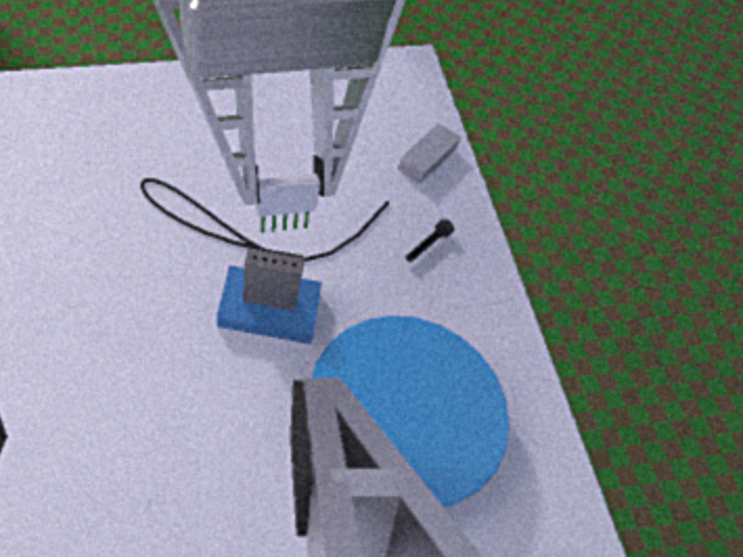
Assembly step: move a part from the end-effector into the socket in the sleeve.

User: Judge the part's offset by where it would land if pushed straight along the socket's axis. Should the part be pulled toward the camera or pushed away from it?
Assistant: pushed
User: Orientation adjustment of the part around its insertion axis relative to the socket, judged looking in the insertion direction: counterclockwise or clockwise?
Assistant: clockwise
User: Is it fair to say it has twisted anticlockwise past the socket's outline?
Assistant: Yes
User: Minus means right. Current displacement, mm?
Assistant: -2.6 mm
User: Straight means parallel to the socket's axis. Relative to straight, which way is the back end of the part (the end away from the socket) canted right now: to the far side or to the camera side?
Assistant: Far side
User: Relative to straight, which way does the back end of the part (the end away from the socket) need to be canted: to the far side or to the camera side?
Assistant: Camera side
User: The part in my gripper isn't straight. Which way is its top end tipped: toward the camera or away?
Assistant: Away from the camera.
